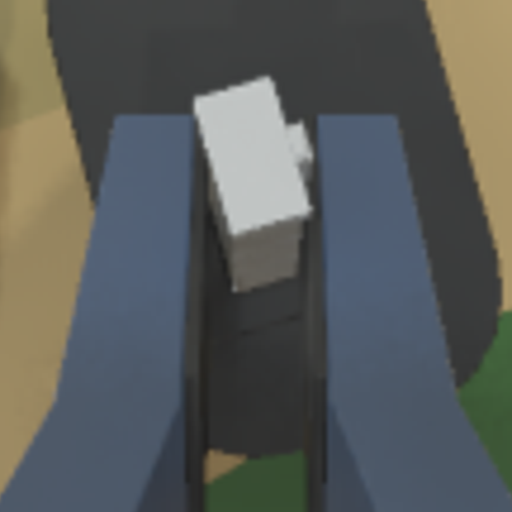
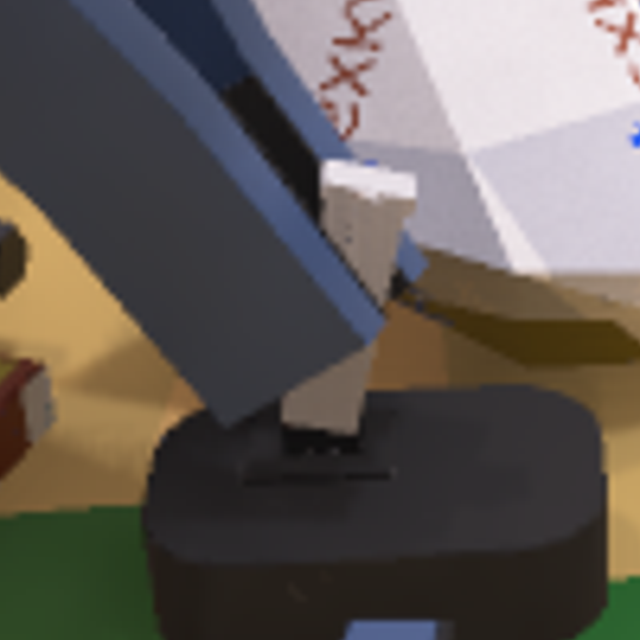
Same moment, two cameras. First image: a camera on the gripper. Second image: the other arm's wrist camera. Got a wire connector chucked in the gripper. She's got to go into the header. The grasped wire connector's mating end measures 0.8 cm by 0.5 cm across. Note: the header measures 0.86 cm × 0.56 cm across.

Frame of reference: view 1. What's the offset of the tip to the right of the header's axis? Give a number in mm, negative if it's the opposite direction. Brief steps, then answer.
Tip at (252, 236), header at (248, 233)
Gap along the axis ≈ 2.9 mm
Pushed straight in, it lands at (248, 234)
Its miss has a component of 0.1 px to the right
Scale that way ≈ 12.07 px/mm
Offset = 0.1 / 12.07 = 0.0 mm
So: 0.0
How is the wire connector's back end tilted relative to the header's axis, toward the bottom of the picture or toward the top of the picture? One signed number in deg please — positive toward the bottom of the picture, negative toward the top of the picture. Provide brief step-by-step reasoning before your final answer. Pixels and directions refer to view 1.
Tip at (252, 236)
20 mm back along its center line: (251, 183)
If it were straight, that would be at (278, 252)
The difference has a component of 68.1 px toward the top of the picture
At about 14.34 px/mm, that's 68.1 / 14.34 = 4.7 mm
Its back end leans asin(4.7 / 20) = 14° that way, so its tip points toward the bottom of the picture
So: -14
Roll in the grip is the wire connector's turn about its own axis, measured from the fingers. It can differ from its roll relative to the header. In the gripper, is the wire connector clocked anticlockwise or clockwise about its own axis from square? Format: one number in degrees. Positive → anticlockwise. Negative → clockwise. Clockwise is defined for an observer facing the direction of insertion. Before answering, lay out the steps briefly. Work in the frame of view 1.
Across its tip, its midline runs from (222, 244) to (281, 227)
Square in the fingers, that would run from (221, 236) to (282, 236)
So it's rolled about 16° anticlockwise
So: 16
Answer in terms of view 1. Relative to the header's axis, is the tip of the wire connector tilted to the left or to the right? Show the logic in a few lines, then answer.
Tip at (252, 236)
20 mm back along its center line: (251, 183)
If it were straight, that would be at (278, 252)
The difference has a component of 26.2 px to the left
At about 13.91 px/mm, that's 26.2 / 13.91 = 1.9 mm
Its back end leans asin(1.9 / 20) = 5° that way, so its tip points to the right
So: right
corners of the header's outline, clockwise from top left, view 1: (202, 192), (266, 173), (295, 275), (230, 295)
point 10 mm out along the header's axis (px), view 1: (260, 241)
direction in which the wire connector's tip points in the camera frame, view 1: [0.00, 0.37, 0.93]
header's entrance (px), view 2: (320, 440)
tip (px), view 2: (318, 418)
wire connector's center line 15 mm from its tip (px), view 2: (344, 299)
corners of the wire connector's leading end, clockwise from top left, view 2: (282, 399), (356, 412), (354, 437), (279, 424)
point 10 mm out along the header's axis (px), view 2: (313, 362)
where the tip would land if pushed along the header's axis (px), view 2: (320, 440)
